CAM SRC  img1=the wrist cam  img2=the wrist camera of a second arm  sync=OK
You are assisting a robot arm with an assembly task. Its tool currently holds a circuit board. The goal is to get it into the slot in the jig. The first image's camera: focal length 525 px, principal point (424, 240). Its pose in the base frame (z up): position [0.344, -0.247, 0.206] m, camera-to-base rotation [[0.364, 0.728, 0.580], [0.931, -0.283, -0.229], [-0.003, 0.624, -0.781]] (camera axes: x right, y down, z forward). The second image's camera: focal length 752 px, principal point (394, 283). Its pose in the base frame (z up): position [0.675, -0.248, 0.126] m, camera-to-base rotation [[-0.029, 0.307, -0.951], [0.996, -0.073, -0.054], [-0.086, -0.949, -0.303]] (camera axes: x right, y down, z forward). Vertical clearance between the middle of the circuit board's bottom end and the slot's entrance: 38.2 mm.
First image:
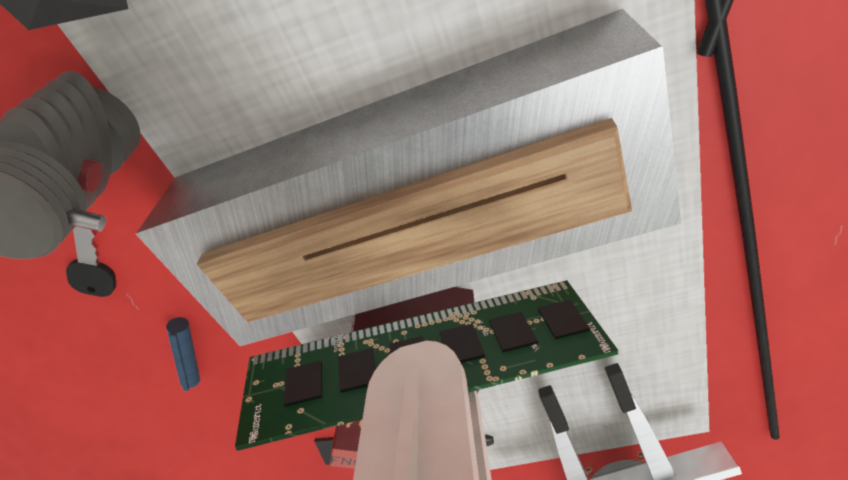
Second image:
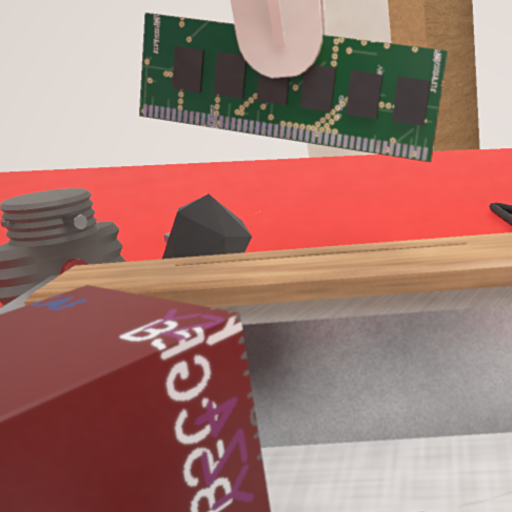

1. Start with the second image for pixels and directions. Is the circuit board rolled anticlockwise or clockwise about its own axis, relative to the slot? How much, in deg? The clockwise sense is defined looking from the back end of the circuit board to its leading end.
13° clockwise

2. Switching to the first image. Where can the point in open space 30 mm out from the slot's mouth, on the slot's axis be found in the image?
(426, 281)

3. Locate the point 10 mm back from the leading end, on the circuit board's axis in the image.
(417, 341)

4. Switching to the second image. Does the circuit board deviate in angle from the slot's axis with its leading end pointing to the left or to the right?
Left

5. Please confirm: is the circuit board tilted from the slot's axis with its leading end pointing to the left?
Yes

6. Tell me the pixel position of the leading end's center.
(279, 138)

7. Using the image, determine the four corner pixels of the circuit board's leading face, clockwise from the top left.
(145, 117), (148, 117), (423, 161), (422, 161)

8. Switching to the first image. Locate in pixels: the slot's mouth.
(426, 220)

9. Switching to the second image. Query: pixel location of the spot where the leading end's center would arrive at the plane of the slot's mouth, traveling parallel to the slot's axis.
(295, 260)

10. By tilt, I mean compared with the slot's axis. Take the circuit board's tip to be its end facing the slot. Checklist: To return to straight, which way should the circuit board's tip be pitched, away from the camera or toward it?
The tip should be pitched 2° away from the camera.

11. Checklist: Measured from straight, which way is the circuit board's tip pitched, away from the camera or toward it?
The tip is pitched 2° toward the camera.

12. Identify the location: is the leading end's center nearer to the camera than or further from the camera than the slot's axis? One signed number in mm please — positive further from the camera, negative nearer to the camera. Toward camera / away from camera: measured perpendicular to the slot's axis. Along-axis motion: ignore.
-4.0

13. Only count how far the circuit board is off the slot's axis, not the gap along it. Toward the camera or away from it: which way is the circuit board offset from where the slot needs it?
Toward

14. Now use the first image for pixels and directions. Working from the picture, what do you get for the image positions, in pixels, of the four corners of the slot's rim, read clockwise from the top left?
(307, 255), (559, 176), (560, 181), (309, 259)

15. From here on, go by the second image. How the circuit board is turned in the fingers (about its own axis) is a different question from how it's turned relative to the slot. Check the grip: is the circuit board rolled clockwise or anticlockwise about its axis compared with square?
Clockwise

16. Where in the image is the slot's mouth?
(318, 254)

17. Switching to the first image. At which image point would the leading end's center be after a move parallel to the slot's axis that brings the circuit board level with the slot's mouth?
(414, 237)

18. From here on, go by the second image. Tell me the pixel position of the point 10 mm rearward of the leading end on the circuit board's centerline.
(282, 104)

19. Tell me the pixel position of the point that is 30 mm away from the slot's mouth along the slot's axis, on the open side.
(307, 161)

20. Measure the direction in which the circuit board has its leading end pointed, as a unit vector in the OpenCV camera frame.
[-0.14, 0.96, 0.23]

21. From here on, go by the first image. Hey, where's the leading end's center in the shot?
(411, 319)

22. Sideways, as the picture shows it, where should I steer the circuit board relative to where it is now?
Further right
